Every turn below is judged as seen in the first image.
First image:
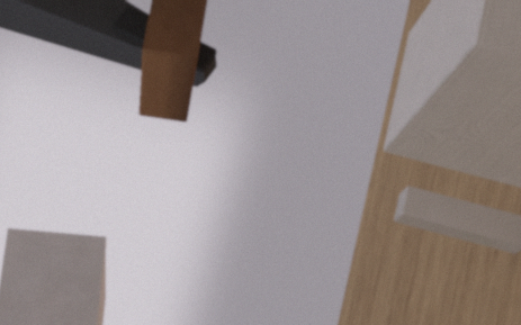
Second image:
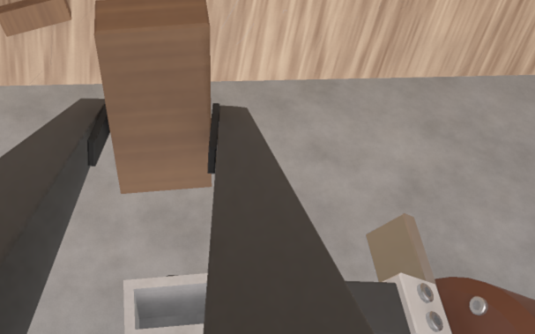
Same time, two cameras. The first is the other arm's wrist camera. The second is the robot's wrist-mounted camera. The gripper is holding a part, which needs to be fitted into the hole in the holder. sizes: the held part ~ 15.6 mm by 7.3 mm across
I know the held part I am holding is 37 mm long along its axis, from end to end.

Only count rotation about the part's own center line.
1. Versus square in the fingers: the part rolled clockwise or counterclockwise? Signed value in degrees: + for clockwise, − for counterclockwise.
9
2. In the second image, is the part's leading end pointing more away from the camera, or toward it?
Away
